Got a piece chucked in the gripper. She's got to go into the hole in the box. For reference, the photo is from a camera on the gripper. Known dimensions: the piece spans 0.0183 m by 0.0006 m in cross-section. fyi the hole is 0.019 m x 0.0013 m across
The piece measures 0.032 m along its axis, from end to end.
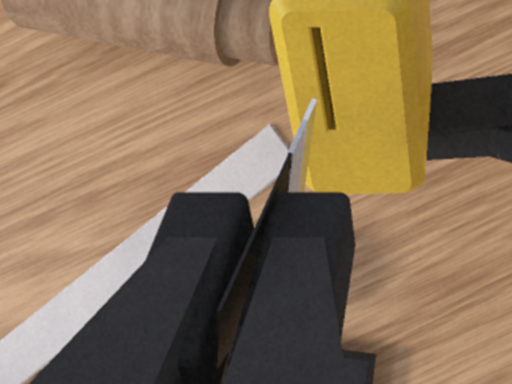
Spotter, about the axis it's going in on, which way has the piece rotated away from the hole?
Clockwise
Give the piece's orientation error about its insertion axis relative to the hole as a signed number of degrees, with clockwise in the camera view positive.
13.7°
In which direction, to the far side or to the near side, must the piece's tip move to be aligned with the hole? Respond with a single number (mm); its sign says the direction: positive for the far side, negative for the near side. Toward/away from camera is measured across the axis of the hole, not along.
0
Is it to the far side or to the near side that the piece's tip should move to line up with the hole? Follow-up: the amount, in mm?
0 mm
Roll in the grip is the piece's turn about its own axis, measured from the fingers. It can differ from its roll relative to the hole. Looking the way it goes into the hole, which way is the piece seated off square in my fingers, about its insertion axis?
Clockwise
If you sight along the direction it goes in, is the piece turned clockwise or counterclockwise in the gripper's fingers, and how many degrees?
Clockwise, 12.3 degrees
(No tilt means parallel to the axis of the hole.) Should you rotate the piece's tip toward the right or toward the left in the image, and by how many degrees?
Toward the left, 6.9°
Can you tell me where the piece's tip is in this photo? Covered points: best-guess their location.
[307, 150]
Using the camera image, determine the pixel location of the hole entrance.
[324, 82]
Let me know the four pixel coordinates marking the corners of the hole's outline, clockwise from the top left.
[310, 28], [319, 28], [336, 131], [327, 131]
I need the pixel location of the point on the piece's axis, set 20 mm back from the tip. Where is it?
[256, 270]
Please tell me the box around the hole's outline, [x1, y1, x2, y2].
[310, 28, 336, 131]
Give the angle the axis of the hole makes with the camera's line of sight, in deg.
39.2
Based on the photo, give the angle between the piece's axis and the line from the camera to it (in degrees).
46.0
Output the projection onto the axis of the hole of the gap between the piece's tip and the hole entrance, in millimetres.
14
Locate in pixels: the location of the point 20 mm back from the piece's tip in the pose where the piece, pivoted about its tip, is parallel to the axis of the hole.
[278, 271]
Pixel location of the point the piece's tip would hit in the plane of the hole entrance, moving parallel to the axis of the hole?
[323, 83]
